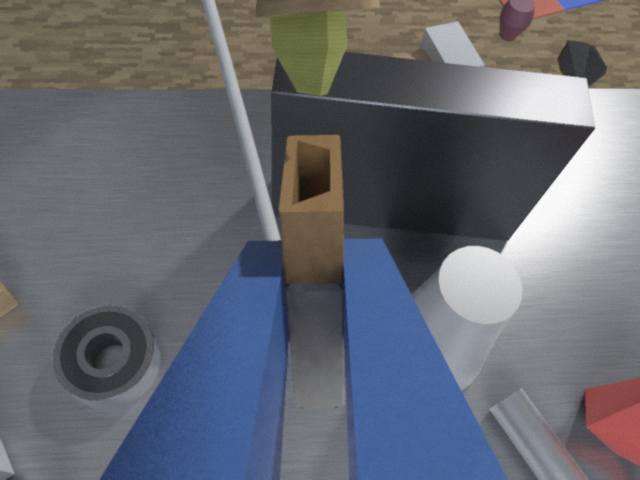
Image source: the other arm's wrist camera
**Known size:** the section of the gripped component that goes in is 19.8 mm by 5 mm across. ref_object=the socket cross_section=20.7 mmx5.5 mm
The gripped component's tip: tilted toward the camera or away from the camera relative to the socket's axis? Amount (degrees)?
Toward, 16 deg

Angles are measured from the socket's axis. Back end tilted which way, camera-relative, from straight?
Away from the camera.

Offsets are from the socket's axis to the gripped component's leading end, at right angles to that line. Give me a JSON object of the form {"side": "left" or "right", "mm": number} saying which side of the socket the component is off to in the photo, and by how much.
{"side": "right", "mm": 0.6}

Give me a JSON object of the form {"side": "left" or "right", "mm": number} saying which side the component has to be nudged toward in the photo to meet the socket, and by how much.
{"side": "left", "mm": 0.6}

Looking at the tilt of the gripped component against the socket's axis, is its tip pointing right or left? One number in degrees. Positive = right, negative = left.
1

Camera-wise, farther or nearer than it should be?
Farther

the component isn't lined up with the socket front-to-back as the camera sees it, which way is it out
back, away from the camera

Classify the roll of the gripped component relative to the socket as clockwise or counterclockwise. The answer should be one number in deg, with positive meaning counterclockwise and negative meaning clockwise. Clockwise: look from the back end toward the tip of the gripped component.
28

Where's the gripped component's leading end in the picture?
(313, 93)

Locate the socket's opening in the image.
(312, 169)

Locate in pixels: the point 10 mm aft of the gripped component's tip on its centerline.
(310, 26)

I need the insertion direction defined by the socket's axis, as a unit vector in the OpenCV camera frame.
[0.02, 0.82, 0.58]

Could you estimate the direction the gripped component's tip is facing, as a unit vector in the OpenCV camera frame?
[0.04, 0.94, 0.34]

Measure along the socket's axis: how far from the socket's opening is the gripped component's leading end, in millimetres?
8.6 mm

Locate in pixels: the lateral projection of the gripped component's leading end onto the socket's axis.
(310, 117)

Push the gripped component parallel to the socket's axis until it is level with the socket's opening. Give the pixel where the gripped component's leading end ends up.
(315, 142)

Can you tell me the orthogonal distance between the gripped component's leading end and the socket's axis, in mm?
9.3 mm
